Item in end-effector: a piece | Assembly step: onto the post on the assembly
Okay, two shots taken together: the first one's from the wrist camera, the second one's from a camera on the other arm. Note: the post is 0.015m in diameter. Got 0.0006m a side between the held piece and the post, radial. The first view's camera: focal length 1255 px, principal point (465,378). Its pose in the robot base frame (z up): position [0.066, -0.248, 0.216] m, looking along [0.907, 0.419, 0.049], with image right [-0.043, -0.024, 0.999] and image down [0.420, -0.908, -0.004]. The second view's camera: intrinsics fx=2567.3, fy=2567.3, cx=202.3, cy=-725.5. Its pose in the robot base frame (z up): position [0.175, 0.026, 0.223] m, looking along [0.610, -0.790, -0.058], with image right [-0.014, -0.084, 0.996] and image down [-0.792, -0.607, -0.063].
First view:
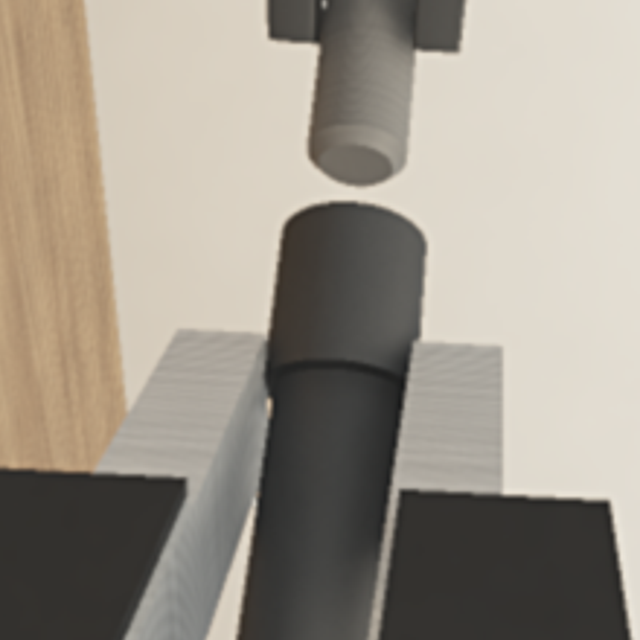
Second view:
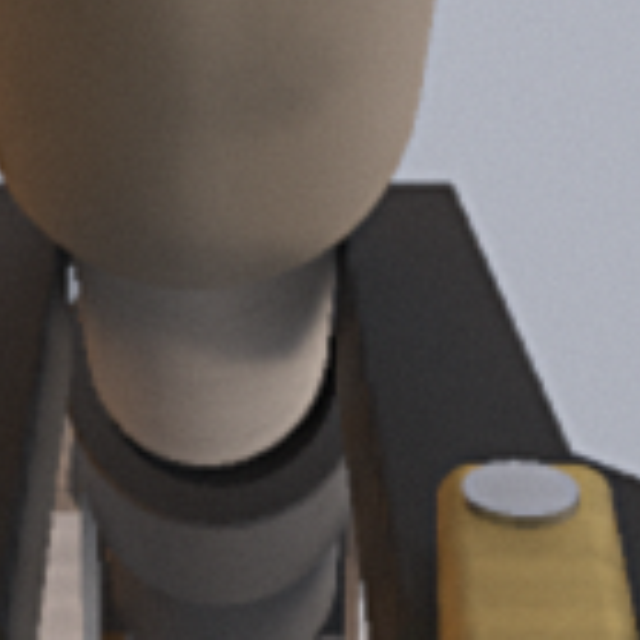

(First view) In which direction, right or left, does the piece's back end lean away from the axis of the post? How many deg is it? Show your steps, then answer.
Leading end at (354,239)
50 mm back along its center line: (320,575)
If it were straight, that would be at (320,575)
The difference has a component of 0.0 px right
At about 7.86 px/mm, that's 0.0 / 7.86 = 0.0 mm
Its back end leans asin(0.0 / 50) = 0° that way
Final answer: 0°
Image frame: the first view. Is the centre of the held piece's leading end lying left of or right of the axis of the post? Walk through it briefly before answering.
Leading end at (354,239), post at (355,166)
Gap along the axis ≈ 11.2 mm
Pushed straight on, it lands at (361,175)
Its miss has a component of 6.1 px right
Scale that way ≈ 6.81 px/mm
Offset = 6.1 / 6.81 = 0.9 mm
Final answer: right
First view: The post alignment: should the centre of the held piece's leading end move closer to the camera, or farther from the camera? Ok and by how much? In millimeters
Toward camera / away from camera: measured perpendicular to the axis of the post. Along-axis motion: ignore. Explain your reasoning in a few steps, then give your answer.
The first view: leading end at (354,239), post at (355,166)
The second view: leading end at (218,356), post at (207,344)
Let g be the gap along the axis, d the offset away from the first view's camera, and s the offset to the right in the first view
s ≈ 0.9 mm
In the first view it looks 10.4 mm out along the axis: 0.83 g + 0.56 d = 10.4
In the second view it looks 0.8 mm out along the axis: 0.26 g - 0.96 d - 0.07 s = 0.8
Solving: g = 11.1 mm, d = 2.1 mm
Final answer: closer, 2.1 mm
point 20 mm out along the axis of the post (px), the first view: (343,285)
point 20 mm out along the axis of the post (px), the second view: (209,425)
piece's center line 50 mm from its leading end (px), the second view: (222,524)
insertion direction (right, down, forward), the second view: [-0.01, -0.61, -0.79]
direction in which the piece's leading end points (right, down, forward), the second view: [-0.01, -0.61, -0.79]
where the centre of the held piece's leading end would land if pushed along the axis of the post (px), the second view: (217,308)
